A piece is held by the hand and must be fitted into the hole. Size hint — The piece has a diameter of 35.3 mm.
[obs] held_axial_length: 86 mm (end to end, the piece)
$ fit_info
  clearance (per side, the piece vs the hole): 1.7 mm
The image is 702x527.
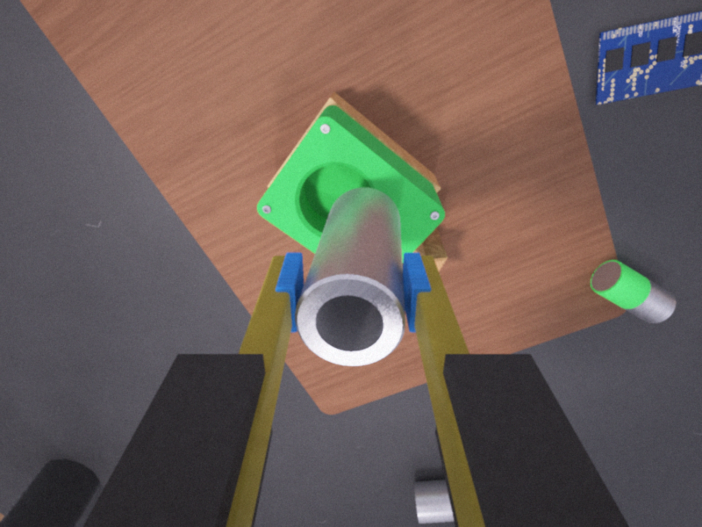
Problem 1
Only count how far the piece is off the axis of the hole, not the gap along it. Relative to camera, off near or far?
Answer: Far
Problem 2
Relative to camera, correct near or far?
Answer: Near
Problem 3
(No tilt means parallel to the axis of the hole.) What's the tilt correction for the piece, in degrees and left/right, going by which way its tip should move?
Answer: 2° left
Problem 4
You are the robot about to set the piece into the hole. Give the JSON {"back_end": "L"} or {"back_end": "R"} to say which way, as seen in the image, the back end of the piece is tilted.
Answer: {"back_end": "L"}
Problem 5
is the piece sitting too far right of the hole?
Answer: yes
